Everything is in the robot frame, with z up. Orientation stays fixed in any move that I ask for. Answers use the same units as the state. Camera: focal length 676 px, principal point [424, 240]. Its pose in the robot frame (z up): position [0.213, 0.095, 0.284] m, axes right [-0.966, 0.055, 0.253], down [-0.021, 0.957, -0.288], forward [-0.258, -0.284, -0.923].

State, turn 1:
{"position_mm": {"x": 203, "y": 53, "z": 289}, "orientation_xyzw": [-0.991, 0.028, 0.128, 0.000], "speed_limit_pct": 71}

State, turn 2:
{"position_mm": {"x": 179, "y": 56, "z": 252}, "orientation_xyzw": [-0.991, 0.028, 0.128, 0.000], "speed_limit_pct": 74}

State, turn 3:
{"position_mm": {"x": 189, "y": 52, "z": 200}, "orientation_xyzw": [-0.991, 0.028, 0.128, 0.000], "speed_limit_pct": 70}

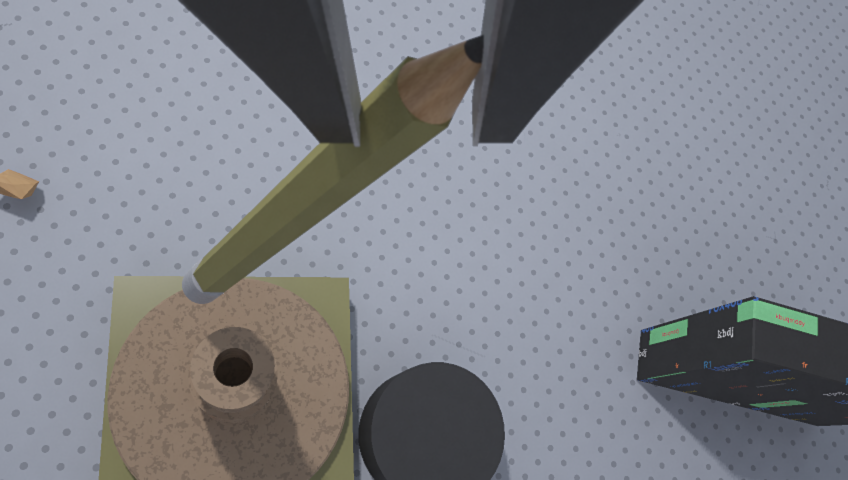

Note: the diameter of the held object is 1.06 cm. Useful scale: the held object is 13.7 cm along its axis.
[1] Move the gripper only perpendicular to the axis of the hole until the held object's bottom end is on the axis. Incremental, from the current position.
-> {"x": -9, "y": 21, "z": 0}

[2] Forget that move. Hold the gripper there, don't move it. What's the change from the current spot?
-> {"x": 0, "y": 0, "z": 0}
